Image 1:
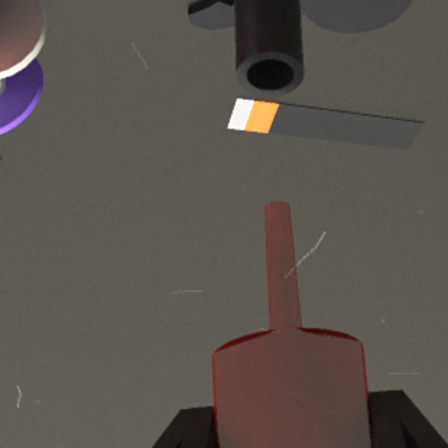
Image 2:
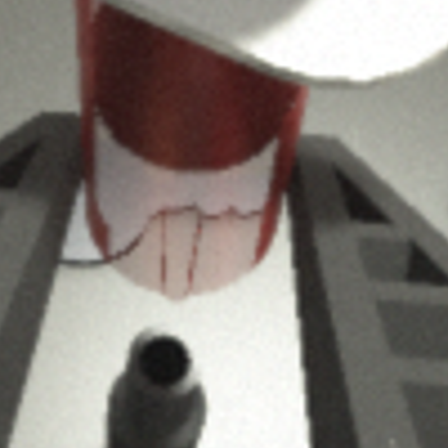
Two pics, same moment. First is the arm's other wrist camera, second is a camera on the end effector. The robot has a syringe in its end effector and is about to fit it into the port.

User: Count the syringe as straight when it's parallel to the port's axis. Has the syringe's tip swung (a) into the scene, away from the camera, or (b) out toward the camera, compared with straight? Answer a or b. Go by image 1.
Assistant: b

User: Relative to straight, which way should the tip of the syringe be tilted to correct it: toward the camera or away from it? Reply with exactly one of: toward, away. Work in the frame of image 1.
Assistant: away

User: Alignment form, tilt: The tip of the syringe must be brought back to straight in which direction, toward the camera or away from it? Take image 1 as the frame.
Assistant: The tip must be brought back 3° away from the camera.

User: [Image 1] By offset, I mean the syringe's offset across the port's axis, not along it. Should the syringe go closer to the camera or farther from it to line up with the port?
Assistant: Closer

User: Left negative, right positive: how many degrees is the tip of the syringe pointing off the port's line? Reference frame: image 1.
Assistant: -2°

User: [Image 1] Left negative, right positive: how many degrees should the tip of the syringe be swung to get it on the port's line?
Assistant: 2°

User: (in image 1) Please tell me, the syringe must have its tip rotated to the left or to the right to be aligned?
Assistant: To the right.
